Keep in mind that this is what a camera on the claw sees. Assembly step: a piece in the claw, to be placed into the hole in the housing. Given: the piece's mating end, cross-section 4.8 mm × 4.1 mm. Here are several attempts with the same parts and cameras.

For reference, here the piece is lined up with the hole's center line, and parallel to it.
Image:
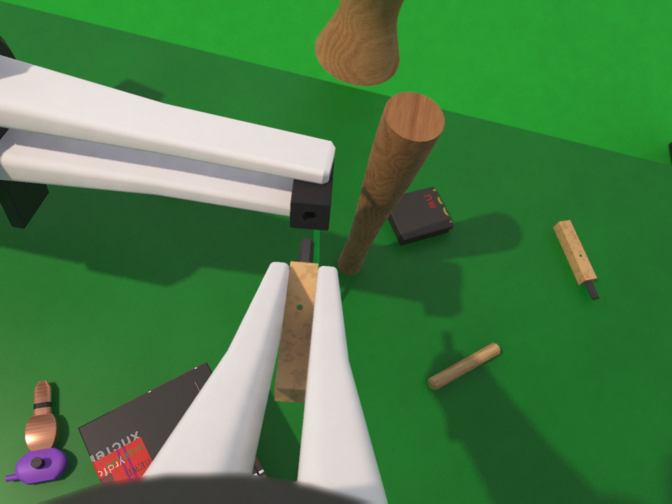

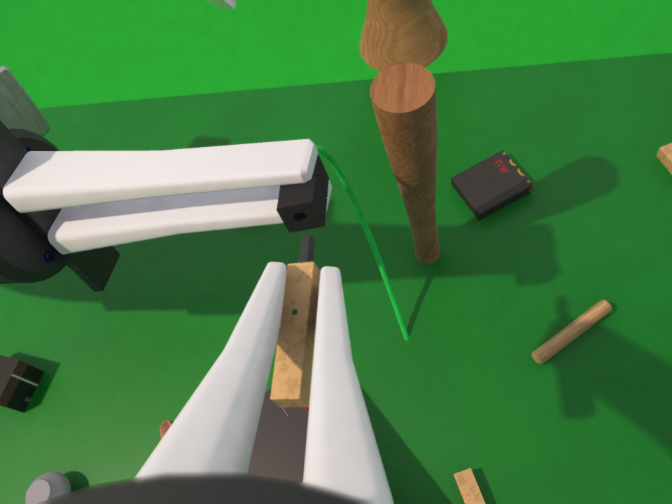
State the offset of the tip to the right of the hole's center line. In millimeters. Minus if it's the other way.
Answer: 3
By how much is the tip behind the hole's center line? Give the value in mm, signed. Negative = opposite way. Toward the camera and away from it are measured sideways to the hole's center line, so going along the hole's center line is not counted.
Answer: -4
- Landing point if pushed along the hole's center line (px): (311, 210)
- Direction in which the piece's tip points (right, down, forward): [0.07, -0.86, 0.51]

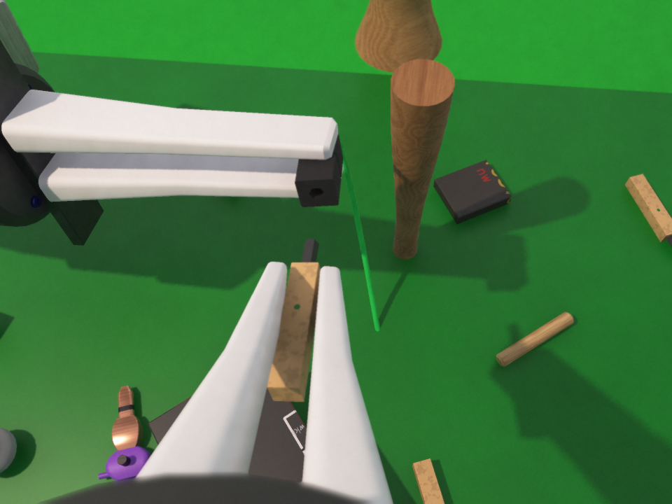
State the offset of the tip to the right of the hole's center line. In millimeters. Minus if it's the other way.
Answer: 0
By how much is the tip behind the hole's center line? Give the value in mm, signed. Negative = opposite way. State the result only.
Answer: 3
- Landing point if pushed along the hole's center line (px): (317, 199)
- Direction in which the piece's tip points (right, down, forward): [0.10, -0.76, 0.64]

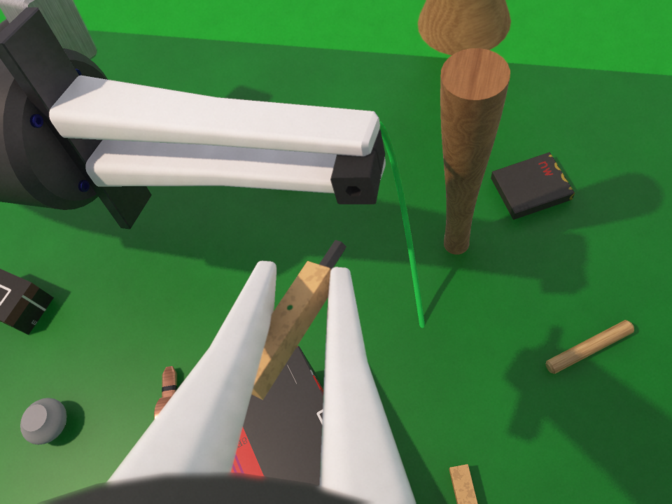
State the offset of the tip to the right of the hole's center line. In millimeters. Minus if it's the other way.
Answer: 0
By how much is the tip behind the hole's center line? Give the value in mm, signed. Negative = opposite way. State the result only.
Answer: 6
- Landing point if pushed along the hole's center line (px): (349, 202)
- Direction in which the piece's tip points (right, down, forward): [0.49, -0.75, 0.44]

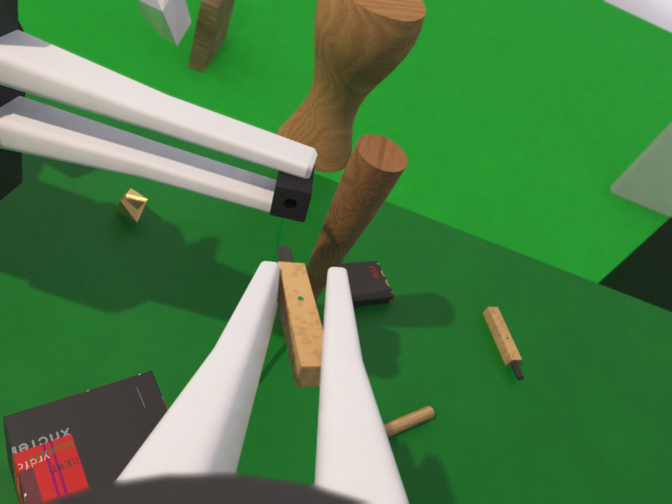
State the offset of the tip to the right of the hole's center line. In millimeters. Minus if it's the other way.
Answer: 0
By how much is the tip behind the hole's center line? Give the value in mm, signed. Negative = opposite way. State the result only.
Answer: 0
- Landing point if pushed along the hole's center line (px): (290, 205)
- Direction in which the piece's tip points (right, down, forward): [-0.22, -0.61, 0.76]

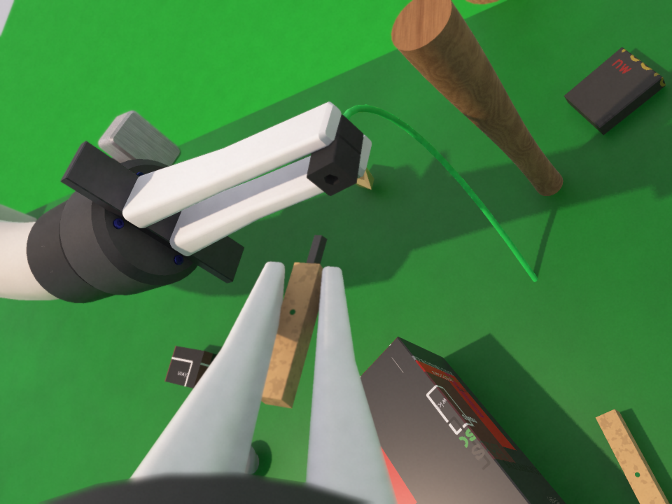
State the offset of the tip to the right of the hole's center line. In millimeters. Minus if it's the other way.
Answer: 0
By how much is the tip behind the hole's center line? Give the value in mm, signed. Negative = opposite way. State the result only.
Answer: -2
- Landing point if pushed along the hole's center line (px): (331, 176)
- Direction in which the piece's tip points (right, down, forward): [0.23, -0.86, 0.46]

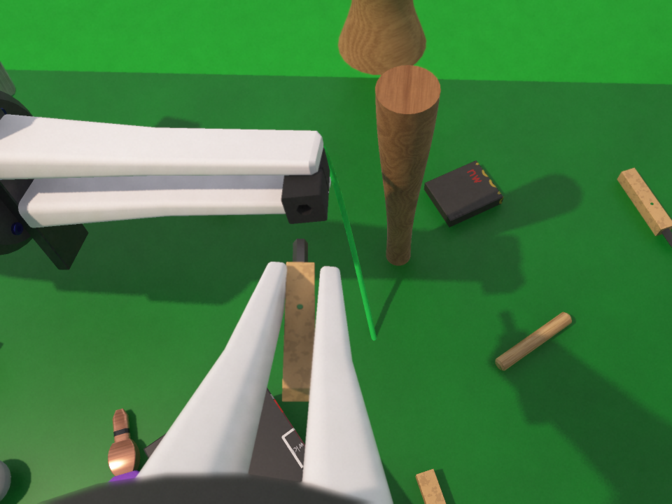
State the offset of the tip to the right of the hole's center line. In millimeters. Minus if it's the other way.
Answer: 0
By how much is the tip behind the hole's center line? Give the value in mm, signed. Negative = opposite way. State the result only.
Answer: 3
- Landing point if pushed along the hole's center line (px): (303, 216)
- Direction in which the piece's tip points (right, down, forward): [-0.03, -0.77, 0.64]

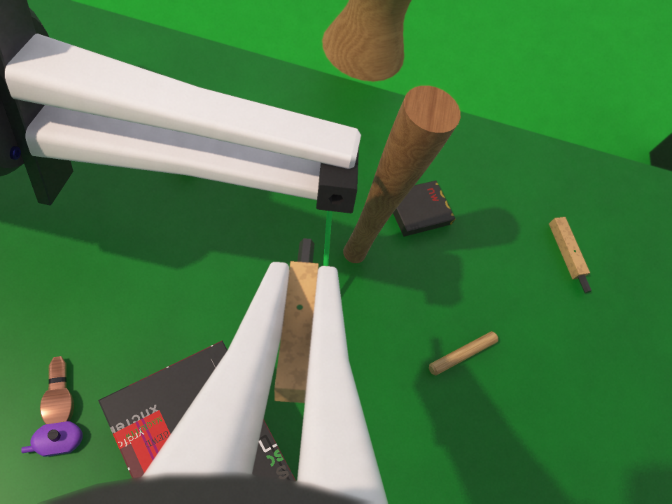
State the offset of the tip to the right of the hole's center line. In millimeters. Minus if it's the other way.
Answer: -8
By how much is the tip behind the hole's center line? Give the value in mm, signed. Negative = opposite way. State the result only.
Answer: -3
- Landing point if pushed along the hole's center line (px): (312, 190)
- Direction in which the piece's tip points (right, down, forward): [0.05, -0.77, 0.63]
